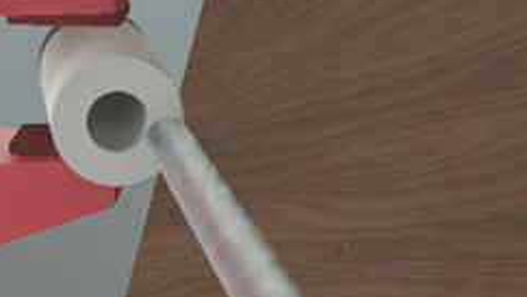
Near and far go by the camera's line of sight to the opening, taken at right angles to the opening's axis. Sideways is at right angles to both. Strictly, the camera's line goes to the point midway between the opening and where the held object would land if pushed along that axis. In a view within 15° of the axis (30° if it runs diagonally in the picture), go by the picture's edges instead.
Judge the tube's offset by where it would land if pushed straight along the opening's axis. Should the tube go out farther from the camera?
No
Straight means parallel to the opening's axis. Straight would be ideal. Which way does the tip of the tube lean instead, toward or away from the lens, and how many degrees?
Away from the lens, 3°
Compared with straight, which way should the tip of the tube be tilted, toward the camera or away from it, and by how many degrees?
Toward the camera, 3°
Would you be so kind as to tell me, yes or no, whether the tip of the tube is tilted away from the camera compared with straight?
Yes
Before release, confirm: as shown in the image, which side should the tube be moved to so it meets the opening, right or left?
Left
